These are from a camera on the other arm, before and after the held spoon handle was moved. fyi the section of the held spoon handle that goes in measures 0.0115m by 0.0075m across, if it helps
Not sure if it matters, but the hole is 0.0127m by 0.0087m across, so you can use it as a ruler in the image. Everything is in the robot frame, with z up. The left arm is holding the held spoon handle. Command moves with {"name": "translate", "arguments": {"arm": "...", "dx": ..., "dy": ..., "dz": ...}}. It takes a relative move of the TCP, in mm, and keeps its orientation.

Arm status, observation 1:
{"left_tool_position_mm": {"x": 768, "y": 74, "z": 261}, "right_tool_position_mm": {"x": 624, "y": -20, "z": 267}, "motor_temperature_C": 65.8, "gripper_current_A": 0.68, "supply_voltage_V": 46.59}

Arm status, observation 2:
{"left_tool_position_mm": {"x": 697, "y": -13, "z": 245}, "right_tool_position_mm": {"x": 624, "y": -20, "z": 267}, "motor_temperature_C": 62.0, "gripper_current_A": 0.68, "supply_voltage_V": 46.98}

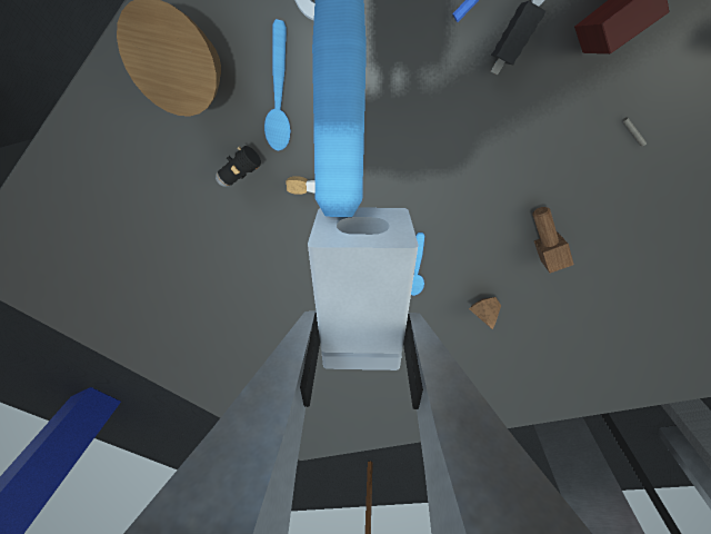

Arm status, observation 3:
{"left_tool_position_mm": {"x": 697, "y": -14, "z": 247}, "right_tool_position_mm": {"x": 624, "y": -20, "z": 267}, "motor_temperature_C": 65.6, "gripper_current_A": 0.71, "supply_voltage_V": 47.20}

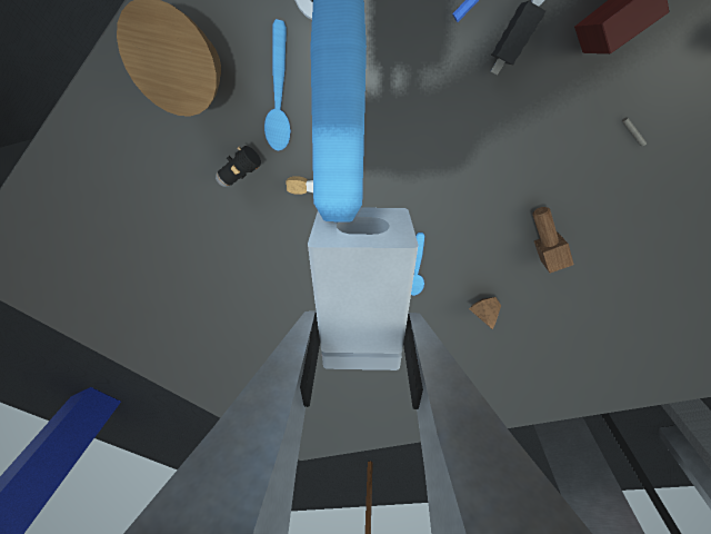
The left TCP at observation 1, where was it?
{"x": 768, "y": 74, "z": 261}
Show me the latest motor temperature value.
65.6 C
